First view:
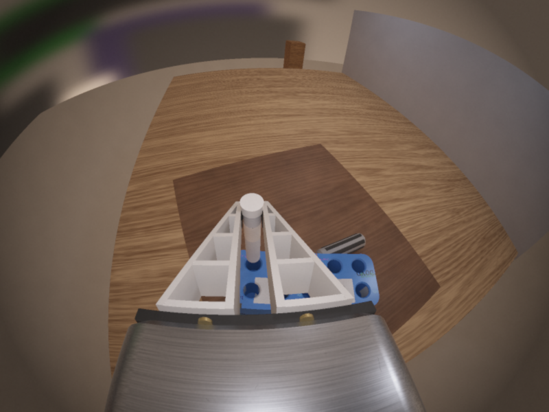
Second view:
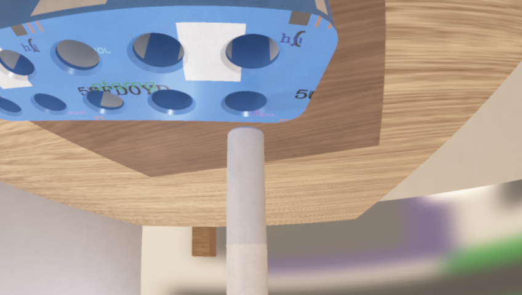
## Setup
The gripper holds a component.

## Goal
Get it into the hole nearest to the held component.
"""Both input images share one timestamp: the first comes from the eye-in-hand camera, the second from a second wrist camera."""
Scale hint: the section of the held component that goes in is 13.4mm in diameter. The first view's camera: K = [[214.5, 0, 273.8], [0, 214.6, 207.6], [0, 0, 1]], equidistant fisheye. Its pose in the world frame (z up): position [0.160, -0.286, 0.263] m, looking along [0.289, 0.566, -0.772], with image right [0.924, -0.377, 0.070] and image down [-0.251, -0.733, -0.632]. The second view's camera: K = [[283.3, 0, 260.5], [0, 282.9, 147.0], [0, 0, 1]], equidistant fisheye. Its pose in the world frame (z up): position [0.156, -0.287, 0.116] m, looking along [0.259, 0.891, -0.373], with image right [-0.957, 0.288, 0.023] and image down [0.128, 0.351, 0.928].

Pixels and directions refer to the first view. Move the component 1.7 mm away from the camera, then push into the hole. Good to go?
Not yet. That move goes the wrong way. Shift the component 1.7 mm towards the camera. Then push it straight in.
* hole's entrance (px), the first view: (253, 263)
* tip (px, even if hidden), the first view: (253, 256)
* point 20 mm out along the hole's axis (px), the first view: (252, 254)
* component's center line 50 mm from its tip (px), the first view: (252, 229)
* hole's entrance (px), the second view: (245, 104)
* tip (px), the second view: (245, 133)
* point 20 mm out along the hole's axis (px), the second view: (245, 153)
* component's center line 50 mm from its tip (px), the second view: (247, 271)
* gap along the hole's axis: 11.4 mm
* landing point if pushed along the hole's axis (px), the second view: (245, 106)
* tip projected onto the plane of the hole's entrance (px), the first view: (253, 261)
